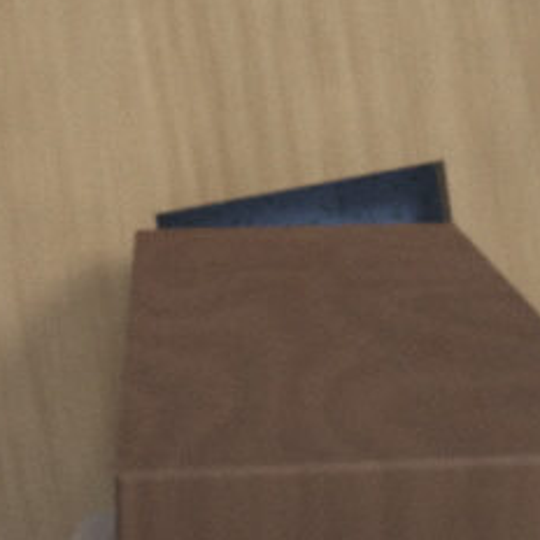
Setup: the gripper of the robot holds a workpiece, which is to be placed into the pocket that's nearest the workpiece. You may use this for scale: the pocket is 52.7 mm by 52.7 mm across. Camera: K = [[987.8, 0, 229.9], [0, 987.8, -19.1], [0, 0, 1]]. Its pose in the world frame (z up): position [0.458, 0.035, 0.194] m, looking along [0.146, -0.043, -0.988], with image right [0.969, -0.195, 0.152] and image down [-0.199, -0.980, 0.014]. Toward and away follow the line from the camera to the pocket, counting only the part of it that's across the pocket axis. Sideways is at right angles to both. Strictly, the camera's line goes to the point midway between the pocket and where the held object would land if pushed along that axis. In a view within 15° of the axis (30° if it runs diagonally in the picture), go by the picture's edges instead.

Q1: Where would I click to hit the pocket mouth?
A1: (324, 332)
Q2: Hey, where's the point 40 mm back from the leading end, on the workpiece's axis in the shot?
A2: (339, 534)
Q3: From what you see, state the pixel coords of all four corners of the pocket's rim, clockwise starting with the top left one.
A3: (154, 213), (444, 159), (484, 444), (199, 510)
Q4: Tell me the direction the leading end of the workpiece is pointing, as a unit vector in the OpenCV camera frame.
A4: [-0.07, -0.07, 0.99]
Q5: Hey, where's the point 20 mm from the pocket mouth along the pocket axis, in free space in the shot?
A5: (355, 378)
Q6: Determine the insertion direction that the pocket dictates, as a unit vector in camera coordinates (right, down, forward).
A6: [-0.15, -0.01, 0.99]
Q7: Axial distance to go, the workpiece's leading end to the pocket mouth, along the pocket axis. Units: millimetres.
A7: 12 mm
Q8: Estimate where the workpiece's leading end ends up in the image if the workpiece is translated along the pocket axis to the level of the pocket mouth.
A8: (280, 351)
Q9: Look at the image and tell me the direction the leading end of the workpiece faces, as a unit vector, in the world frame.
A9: [0.09, 0.04, -0.99]
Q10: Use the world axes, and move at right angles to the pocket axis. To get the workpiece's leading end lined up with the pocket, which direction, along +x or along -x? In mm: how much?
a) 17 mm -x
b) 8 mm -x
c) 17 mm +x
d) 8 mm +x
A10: d
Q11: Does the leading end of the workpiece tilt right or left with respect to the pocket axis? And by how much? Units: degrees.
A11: right, 6°
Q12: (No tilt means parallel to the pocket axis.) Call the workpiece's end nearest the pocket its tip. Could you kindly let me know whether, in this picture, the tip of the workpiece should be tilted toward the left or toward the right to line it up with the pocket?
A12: The tip should be tilted toward the left.
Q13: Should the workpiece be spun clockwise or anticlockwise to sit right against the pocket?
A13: anticlockwise
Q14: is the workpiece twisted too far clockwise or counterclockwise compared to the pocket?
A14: clockwise
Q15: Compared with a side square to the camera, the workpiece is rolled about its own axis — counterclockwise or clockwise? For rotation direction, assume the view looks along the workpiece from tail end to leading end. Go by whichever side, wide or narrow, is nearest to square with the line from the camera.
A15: clockwise
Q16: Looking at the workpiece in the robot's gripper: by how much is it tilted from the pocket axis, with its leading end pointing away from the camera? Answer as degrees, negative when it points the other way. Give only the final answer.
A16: -1
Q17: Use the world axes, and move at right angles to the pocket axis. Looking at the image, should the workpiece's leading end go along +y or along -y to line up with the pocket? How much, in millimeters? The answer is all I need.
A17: +y, 1 mm
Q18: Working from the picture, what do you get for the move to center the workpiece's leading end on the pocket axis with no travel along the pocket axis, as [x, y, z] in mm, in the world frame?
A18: [8.4, 1.4, 0.0]
